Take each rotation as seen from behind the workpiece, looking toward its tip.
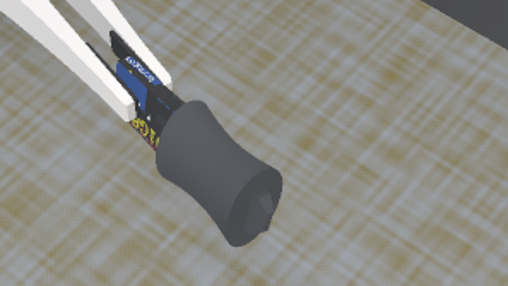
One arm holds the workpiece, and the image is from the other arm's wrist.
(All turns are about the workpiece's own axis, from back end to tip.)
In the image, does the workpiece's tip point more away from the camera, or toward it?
toward
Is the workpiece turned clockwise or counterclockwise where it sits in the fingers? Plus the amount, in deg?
14.9° counterclockwise
